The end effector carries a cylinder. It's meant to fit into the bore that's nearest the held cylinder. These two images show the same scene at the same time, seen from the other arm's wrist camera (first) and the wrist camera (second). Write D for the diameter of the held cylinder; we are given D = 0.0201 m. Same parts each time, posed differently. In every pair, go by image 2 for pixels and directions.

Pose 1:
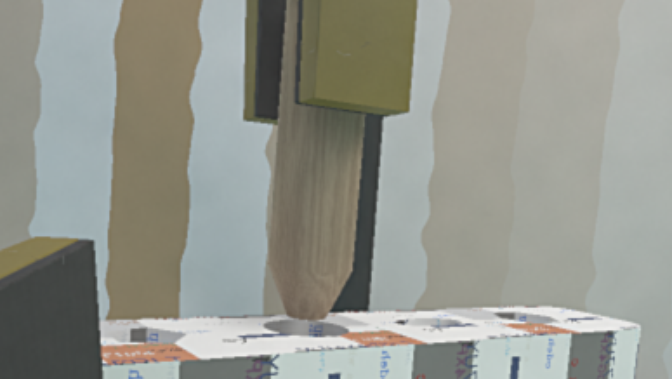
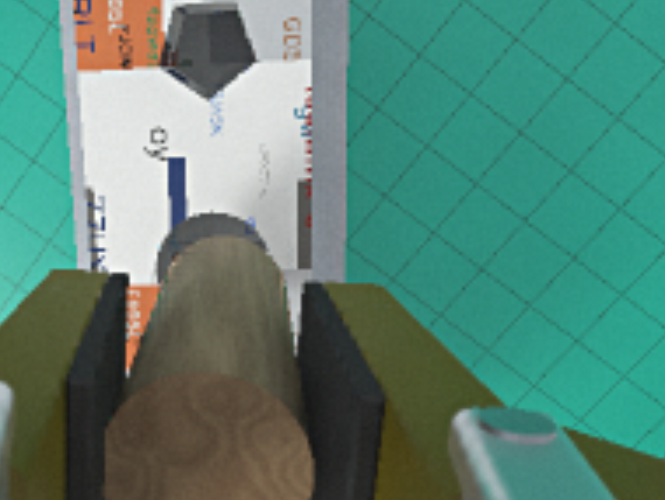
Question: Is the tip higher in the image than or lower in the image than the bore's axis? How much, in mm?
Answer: 1.0 mm lower
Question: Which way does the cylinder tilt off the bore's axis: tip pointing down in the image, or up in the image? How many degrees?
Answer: 0.4 degrees up

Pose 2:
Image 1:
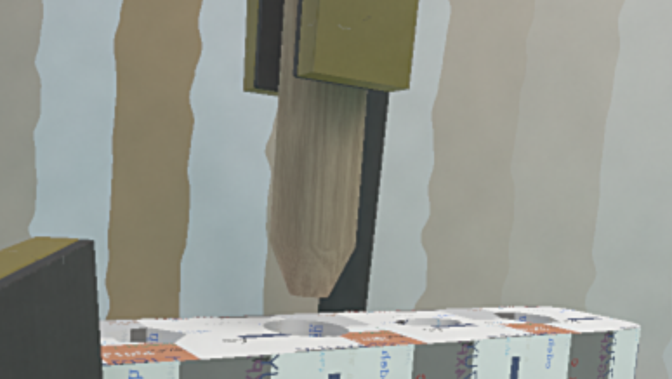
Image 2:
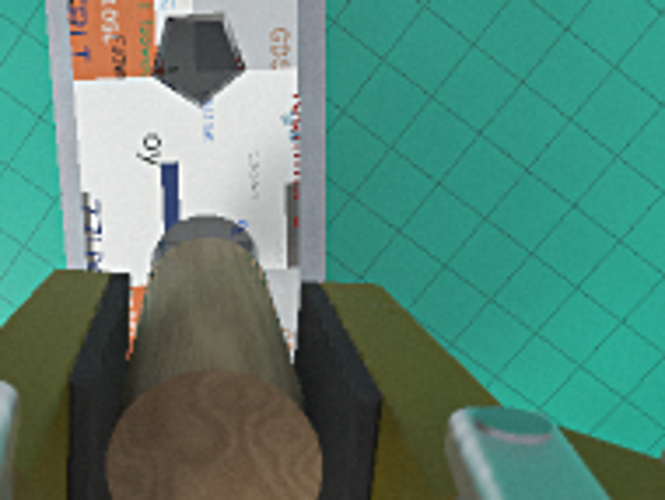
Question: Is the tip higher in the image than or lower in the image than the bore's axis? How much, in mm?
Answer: 0.0 mm
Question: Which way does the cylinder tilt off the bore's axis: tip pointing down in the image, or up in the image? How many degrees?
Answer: 0.0 degrees

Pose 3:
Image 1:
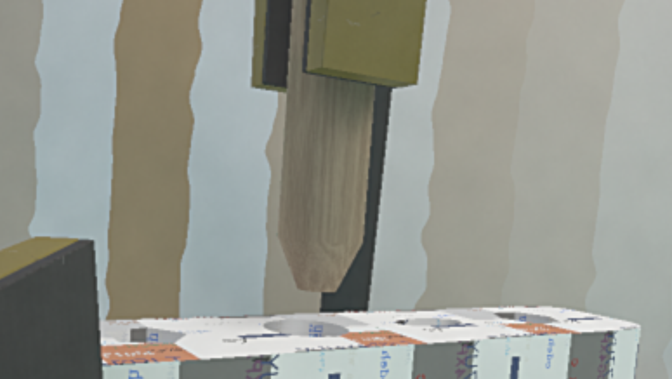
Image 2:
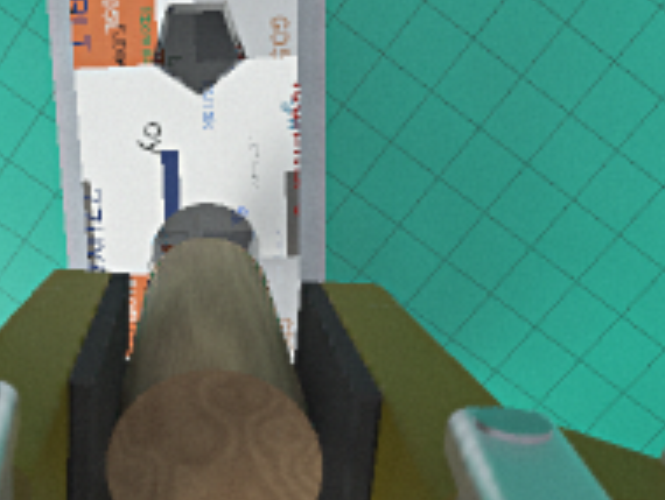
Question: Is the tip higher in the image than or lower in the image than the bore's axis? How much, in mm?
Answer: 2.0 mm lower
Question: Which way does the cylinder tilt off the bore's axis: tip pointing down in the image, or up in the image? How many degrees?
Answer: 0.0 degrees
